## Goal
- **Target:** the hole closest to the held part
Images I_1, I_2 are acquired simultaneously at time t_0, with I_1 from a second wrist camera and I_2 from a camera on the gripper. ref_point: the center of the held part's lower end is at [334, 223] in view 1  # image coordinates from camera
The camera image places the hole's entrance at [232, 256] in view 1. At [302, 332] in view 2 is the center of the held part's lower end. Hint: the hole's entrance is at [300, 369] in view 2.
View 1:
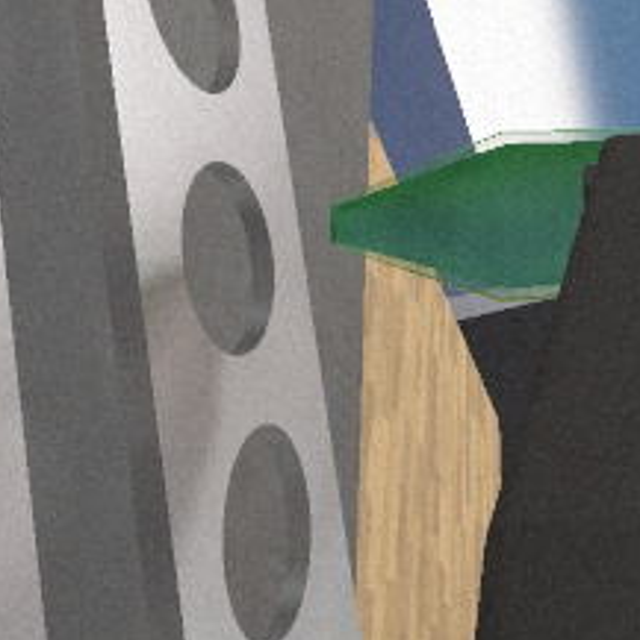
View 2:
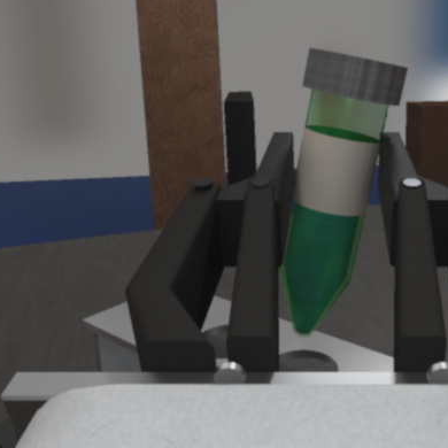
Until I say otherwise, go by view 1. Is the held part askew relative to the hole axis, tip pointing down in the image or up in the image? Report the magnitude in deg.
up, 10°
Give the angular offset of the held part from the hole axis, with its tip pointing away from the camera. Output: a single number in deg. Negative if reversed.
-7
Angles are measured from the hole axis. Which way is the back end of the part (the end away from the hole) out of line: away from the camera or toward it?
Away from the camera
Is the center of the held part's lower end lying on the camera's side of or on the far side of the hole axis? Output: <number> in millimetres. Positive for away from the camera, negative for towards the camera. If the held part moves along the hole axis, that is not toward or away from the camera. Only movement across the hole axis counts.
3.6
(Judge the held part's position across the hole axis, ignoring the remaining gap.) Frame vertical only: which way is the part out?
Toward the top
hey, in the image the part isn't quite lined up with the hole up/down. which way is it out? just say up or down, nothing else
up
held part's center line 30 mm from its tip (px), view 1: [546, 213]
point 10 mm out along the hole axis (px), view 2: [299, 343]
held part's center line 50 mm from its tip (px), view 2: [329, 198]
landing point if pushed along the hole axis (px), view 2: [303, 363]
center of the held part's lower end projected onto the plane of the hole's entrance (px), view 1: [242, 243]
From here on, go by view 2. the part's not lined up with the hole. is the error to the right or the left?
to the right
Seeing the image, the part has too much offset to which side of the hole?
The right
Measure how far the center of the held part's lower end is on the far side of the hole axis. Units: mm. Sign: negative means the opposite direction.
3.8
